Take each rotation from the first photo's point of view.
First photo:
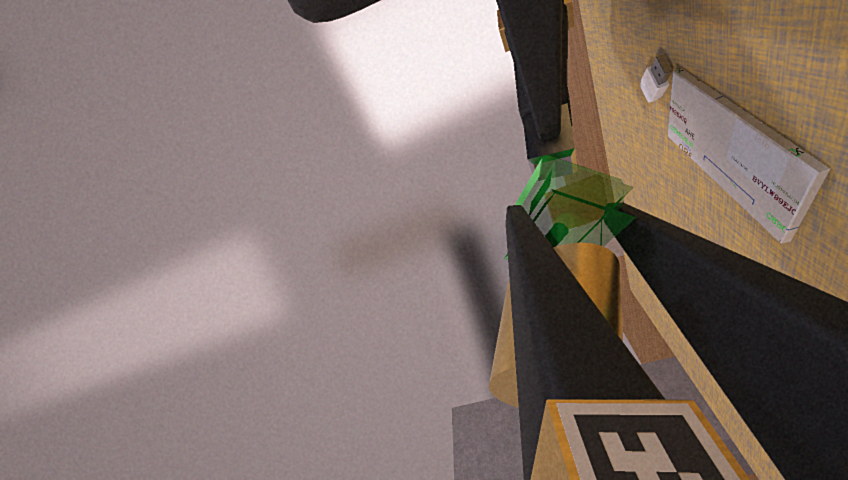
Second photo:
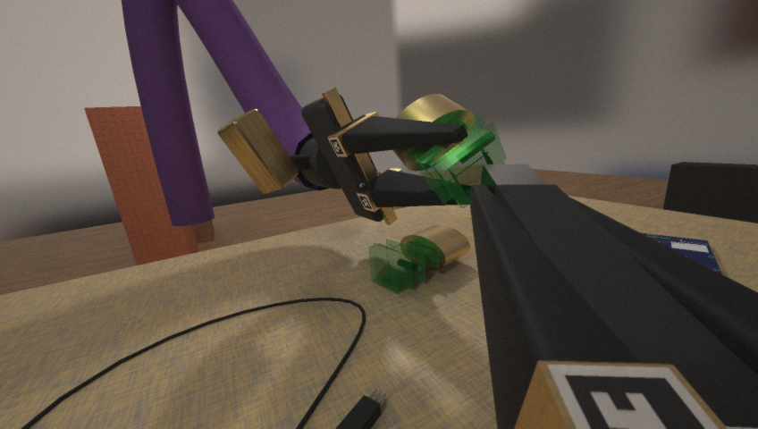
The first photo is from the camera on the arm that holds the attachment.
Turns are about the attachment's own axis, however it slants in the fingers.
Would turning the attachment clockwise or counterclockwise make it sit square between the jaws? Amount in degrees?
counterclockwise, 13 degrees

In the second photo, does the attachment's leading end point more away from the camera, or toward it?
toward
